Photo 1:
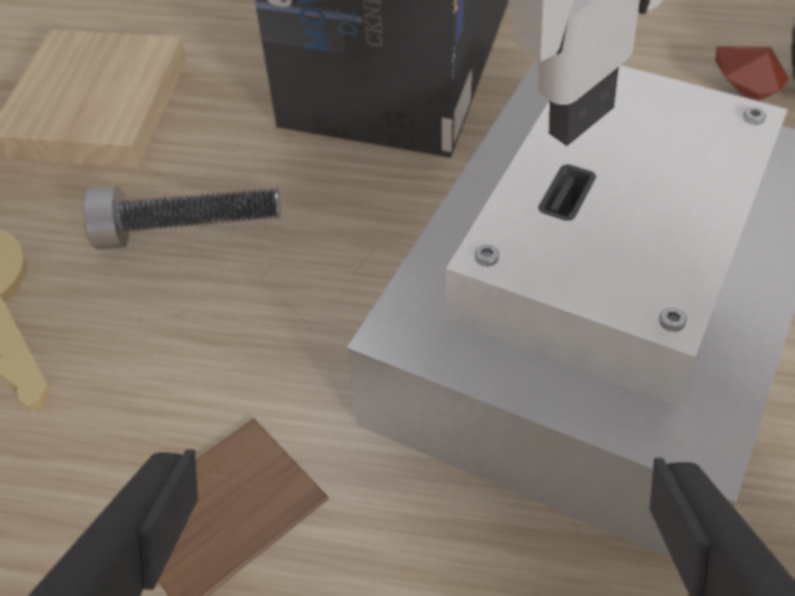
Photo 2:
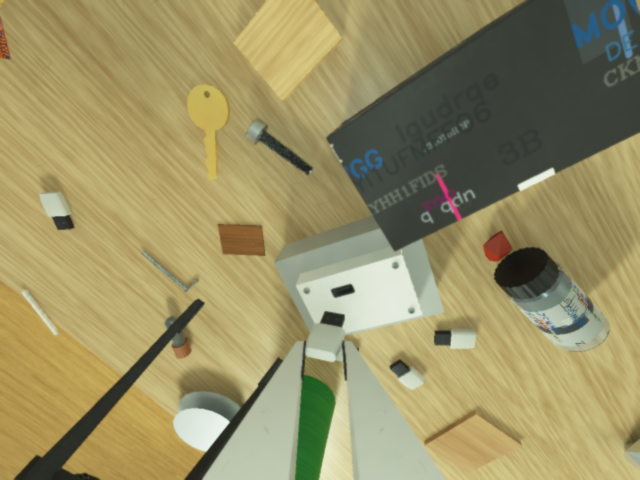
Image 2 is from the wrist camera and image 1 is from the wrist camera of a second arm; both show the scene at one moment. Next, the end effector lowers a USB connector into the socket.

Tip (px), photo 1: x=581, y=121
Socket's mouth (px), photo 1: x=567, y=191
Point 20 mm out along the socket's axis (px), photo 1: x=580, y=109
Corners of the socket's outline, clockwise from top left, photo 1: x=566, y=167, x=591, y=174, x=568, y=217, x=542, y=209
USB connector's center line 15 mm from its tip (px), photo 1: x=586, y=56
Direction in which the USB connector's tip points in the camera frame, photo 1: [0.12, 0.52, 0.85]
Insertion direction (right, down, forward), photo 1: [0.03, 0.63, 0.78]
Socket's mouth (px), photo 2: x=342, y=290
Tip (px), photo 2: x=334, y=315
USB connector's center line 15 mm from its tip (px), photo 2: x=327, y=333
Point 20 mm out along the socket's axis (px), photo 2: x=340, y=310
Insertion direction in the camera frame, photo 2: [0.12, -0.42, 0.90]
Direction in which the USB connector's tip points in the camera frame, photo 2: [0.27, -0.44, 0.85]
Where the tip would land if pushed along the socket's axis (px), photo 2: x=337, y=294
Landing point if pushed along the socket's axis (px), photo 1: x=567, y=208
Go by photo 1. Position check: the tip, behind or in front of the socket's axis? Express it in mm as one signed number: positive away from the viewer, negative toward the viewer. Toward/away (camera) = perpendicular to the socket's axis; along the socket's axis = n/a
-4.3
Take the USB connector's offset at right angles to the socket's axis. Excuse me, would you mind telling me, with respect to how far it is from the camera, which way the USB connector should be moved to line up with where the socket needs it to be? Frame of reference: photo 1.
Farther from the camera
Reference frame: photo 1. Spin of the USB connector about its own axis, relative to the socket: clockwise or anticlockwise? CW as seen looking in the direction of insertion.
Clockwise
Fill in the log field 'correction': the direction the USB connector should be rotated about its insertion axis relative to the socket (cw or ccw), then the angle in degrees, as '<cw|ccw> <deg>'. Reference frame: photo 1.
ccw 22
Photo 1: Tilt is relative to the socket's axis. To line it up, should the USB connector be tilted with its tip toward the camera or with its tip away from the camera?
Tilt it 9° with its tip toward the camera.
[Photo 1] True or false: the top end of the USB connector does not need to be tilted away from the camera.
False
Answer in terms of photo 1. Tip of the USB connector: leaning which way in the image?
Right
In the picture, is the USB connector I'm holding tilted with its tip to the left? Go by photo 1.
No
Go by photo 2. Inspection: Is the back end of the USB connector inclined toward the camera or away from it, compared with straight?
The back end is inclined 3° away from the camera.
